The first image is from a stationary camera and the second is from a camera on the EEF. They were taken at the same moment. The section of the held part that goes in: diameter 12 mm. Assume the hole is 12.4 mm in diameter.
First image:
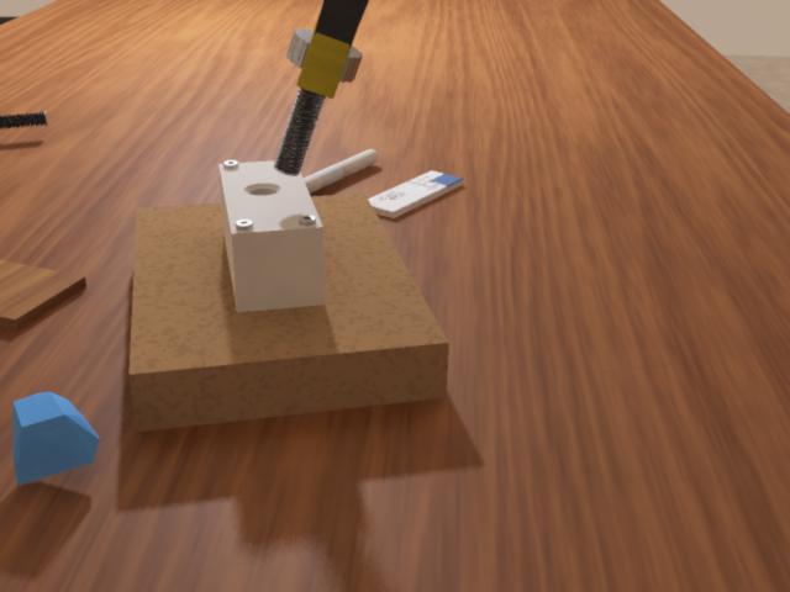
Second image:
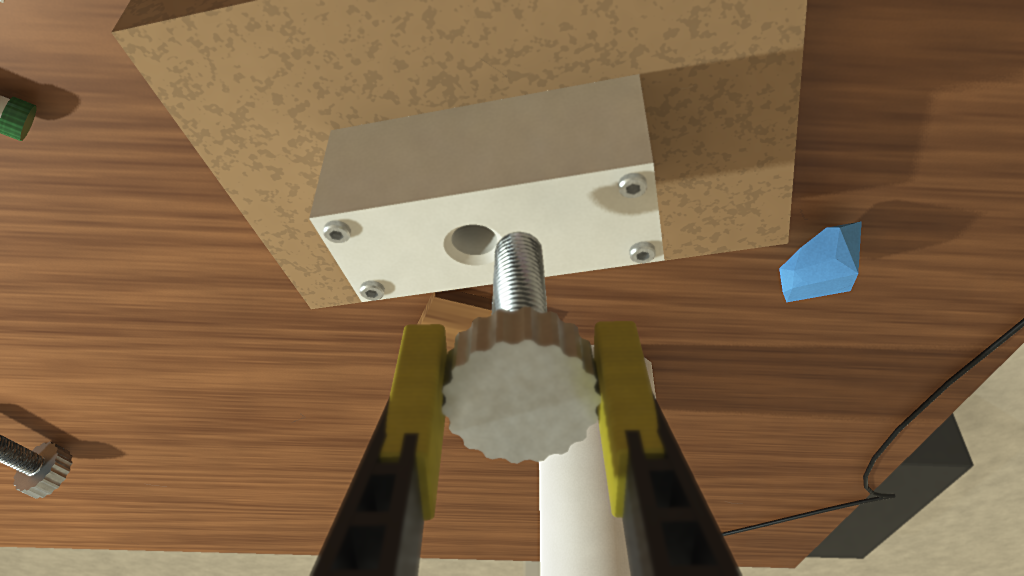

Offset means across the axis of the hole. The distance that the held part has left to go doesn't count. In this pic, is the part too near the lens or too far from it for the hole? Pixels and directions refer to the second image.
Too near
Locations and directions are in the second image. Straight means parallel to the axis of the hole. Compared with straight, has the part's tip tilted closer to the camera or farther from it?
Farther from the camera.
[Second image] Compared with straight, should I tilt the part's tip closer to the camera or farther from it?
Closer to the camera.
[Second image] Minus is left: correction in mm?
-11 mm
